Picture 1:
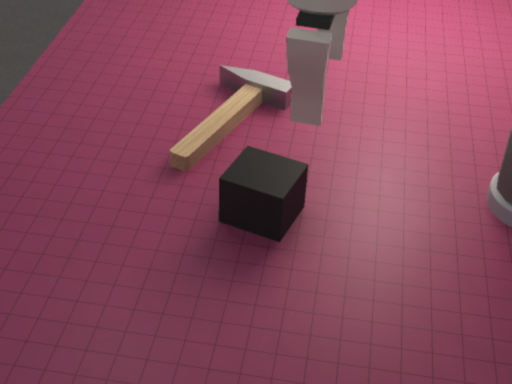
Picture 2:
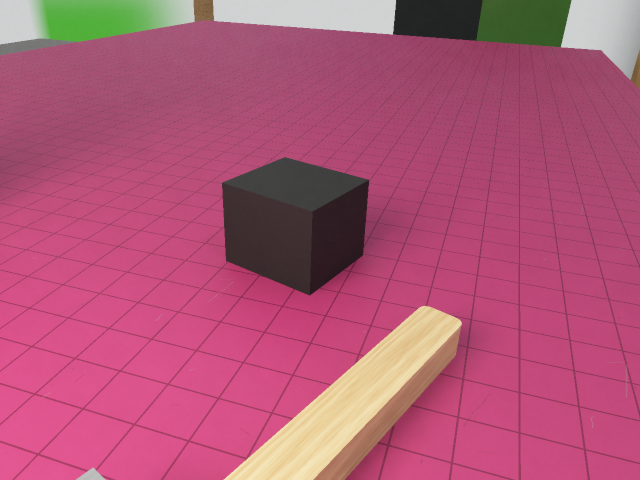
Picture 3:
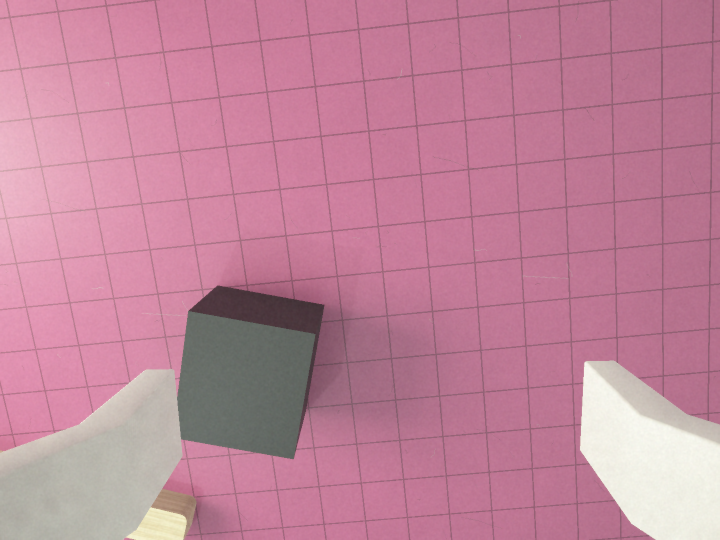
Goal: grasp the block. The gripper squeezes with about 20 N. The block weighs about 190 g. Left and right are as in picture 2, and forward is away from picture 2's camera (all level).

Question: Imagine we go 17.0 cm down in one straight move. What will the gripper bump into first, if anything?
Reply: Nothing
